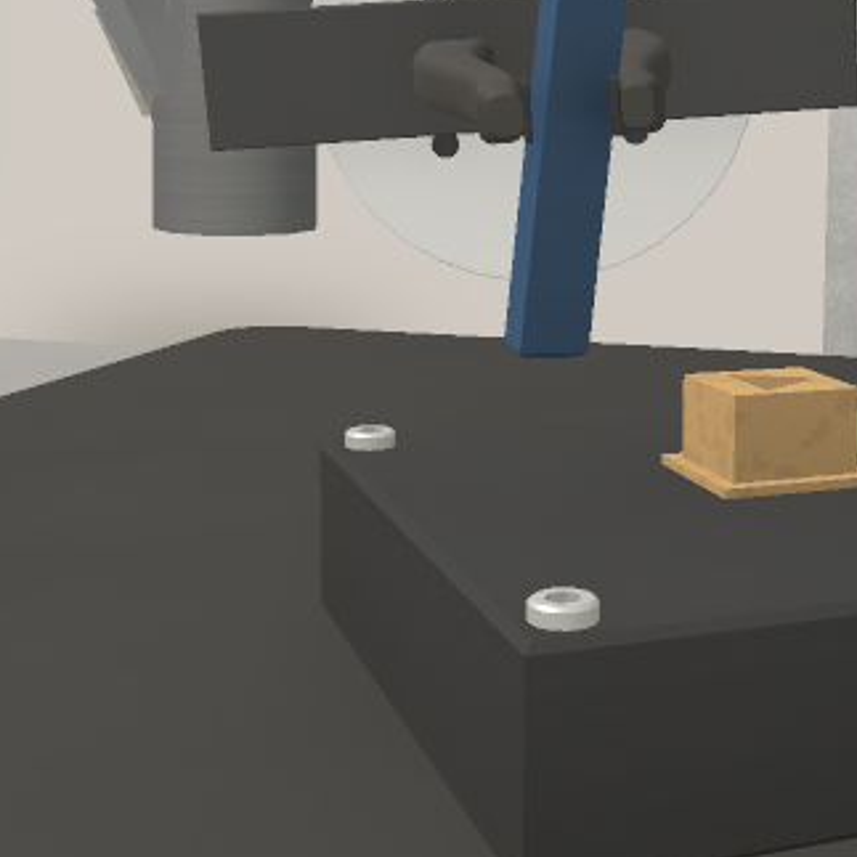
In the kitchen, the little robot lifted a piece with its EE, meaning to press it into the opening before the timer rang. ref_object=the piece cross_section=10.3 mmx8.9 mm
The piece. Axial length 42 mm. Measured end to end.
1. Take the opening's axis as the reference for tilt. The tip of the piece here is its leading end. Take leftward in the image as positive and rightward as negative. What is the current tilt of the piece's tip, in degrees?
5°
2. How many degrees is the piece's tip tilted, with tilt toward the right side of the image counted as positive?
-5°
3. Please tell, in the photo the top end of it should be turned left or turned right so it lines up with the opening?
left
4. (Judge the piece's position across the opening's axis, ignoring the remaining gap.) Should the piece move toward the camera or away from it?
away
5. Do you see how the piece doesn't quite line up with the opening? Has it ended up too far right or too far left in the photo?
It's ended up too far left.
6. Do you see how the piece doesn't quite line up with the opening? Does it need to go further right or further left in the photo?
It needs to go further right.
